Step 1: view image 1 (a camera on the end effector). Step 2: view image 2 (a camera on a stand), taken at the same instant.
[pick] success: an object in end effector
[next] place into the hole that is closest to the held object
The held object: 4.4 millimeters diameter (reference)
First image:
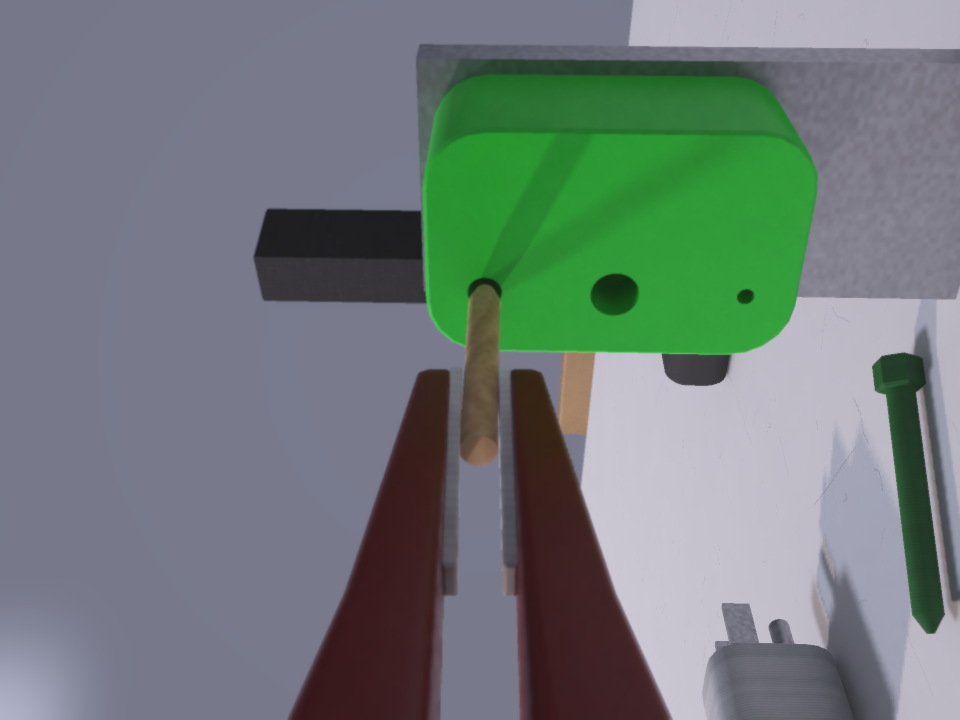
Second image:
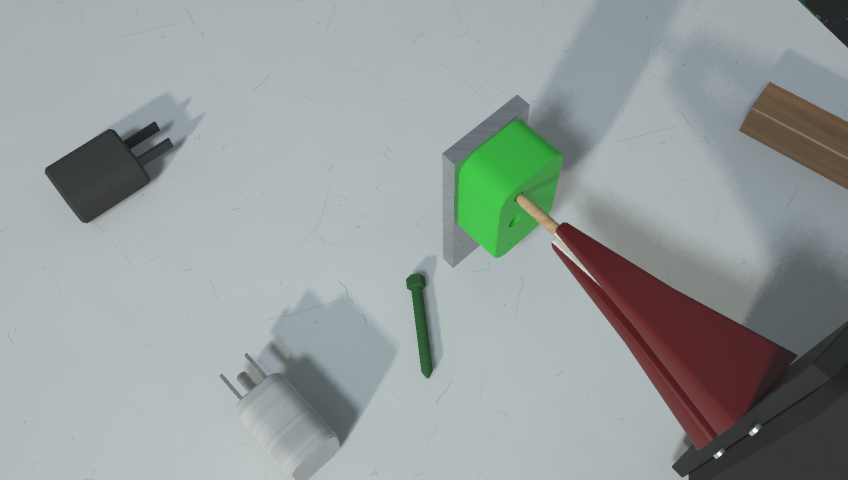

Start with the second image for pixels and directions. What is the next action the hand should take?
It's lined up and straight, so guide it straight in.
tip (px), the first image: [484, 293]
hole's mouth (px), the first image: [484, 292]
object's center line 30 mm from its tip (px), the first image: [479, 422]
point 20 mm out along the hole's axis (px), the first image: [480, 372]
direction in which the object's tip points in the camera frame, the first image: [0.02, -0.56, 0.83]
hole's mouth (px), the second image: [518, 196]
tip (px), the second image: [519, 196]
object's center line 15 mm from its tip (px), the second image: [548, 223]
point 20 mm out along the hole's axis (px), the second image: [558, 231]
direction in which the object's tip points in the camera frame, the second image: [-0.67, -0.65, 0.35]
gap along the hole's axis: 0 mm
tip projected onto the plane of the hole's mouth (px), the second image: [518, 196]
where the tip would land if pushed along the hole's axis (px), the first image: [484, 292]
